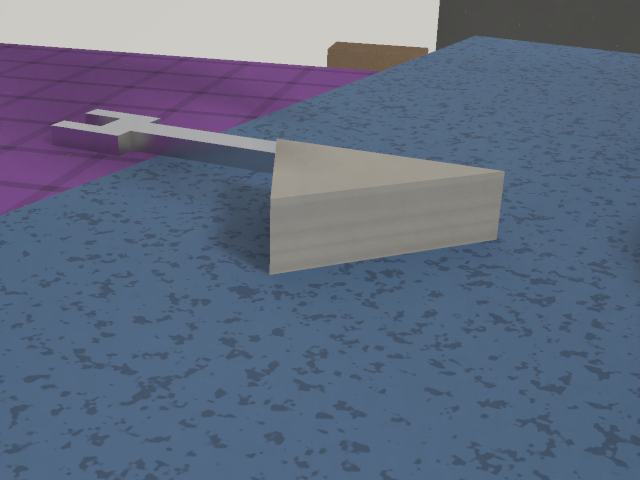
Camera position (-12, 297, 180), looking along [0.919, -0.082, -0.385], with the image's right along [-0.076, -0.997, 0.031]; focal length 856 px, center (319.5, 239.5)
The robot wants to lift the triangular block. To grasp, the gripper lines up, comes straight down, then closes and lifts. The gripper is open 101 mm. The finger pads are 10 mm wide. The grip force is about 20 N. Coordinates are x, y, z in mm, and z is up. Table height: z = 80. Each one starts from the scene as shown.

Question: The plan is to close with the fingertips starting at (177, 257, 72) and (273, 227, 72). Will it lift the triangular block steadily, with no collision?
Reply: No.

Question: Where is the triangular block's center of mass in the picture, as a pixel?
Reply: (349, 202)

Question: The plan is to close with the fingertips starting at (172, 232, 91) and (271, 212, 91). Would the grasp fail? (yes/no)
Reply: no
